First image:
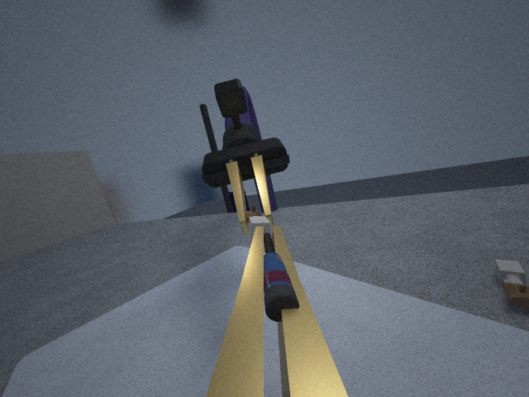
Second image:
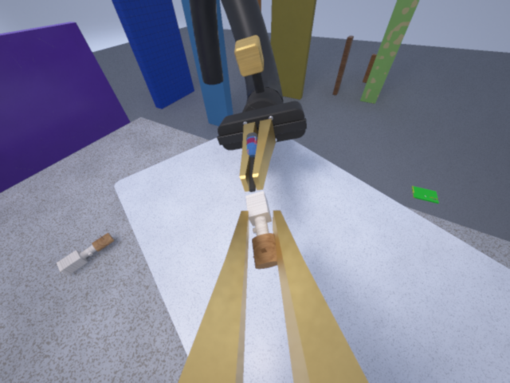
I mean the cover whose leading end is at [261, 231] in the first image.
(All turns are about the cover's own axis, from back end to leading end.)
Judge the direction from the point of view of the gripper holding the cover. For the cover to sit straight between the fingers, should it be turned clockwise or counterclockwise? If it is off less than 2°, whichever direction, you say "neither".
Clockwise
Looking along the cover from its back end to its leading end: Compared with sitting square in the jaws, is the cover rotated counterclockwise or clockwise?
Counterclockwise
